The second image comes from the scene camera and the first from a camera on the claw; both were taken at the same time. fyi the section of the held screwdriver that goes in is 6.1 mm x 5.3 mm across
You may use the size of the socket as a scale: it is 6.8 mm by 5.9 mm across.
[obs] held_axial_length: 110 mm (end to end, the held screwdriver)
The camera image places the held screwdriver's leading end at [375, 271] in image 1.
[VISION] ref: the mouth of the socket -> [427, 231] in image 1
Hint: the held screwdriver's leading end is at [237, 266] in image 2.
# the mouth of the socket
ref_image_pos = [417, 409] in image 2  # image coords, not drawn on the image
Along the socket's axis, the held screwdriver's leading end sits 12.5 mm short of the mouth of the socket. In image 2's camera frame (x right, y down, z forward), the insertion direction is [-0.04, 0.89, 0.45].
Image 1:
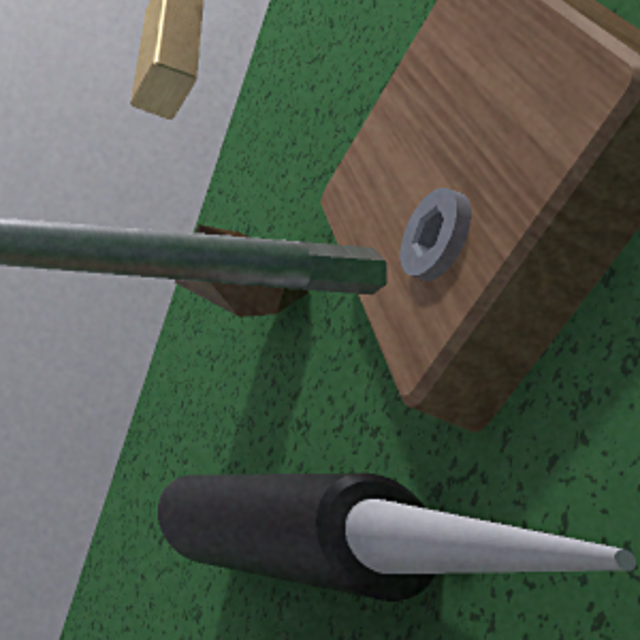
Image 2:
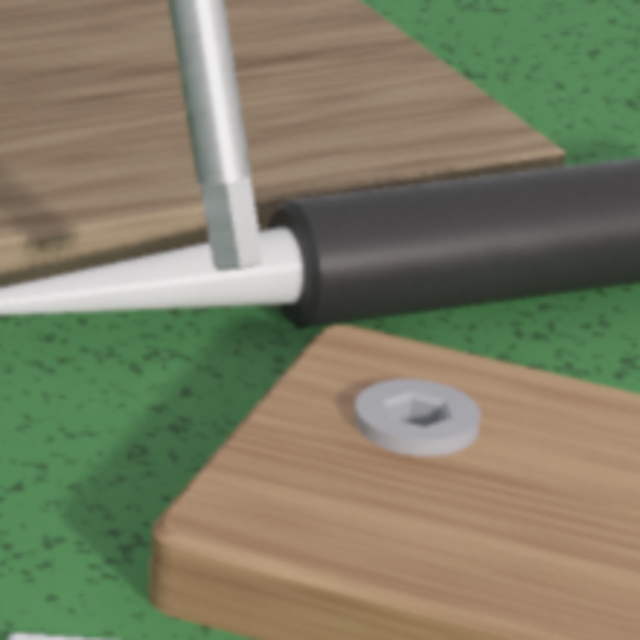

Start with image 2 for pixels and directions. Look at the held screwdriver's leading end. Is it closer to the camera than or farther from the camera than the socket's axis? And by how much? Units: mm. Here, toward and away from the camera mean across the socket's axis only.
farther, 6.4 mm
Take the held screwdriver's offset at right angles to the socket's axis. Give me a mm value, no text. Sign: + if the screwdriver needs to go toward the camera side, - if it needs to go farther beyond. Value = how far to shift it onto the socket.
6.4
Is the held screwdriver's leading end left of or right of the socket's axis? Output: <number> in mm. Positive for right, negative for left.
-21.1
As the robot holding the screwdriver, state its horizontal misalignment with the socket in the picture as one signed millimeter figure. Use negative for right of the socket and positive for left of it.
+21.1 mm
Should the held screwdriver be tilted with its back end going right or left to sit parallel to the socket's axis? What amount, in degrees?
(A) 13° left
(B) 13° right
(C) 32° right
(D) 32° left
B
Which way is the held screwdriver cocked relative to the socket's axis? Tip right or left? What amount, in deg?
right, 13°
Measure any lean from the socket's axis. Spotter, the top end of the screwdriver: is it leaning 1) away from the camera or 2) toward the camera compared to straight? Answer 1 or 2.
1
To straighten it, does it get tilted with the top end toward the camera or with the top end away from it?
Top toward
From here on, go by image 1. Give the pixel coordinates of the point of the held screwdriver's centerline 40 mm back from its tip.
[66, 246]
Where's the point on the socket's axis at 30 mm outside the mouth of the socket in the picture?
[219, 155]
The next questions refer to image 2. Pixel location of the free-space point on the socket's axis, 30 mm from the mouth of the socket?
[442, 162]
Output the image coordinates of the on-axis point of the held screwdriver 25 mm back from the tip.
[202, 44]
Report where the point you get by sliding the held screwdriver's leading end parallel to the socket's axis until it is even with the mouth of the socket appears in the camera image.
[231, 365]
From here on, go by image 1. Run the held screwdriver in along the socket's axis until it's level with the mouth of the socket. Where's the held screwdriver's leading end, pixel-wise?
[478, 310]
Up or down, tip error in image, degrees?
Up 16°
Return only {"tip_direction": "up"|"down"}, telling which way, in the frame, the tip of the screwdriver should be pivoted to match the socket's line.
{"tip_direction": "down"}
